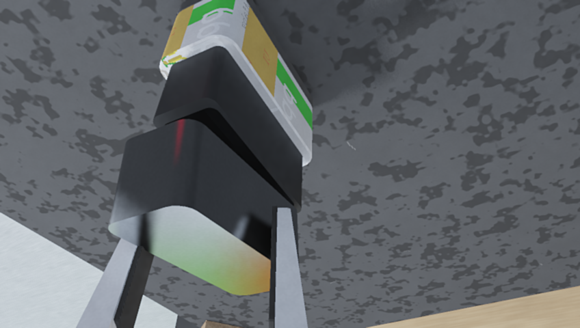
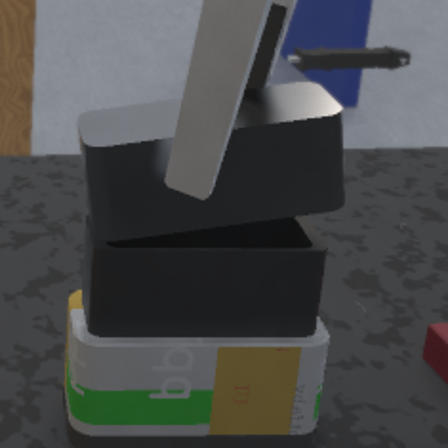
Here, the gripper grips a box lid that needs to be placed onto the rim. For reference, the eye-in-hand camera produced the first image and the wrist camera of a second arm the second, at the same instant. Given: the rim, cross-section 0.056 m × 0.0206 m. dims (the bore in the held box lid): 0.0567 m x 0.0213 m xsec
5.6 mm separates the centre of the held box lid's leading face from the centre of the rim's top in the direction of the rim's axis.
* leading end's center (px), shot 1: [221, 182]
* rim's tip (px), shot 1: [234, 170]
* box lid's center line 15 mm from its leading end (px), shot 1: [218, 228]
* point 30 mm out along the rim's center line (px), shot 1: [221, 256]
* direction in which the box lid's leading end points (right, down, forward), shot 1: [-0.02, -0.84, 0.55]
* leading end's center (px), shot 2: [212, 205]
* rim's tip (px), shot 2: [204, 230]
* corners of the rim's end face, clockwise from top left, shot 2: [84, 211], [305, 212], [331, 251], [93, 250]
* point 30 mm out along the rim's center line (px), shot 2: [215, 114]
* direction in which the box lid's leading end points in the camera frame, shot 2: [0.13, 0.93, 0.33]
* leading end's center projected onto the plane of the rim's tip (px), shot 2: [210, 226]
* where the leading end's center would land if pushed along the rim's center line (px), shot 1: [223, 168]
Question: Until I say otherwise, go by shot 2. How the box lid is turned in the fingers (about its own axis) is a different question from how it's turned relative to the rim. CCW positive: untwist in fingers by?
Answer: -28°
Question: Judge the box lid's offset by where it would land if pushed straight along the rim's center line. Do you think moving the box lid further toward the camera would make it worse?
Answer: No
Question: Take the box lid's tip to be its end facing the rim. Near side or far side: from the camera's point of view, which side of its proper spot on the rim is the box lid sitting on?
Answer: Far side
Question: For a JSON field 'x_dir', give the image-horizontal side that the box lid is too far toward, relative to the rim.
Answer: right
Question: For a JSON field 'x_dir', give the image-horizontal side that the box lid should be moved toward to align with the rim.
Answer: left
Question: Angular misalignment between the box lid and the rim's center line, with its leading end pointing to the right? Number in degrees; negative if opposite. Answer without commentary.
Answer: +9
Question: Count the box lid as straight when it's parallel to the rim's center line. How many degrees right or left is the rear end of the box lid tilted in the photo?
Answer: 9° left.
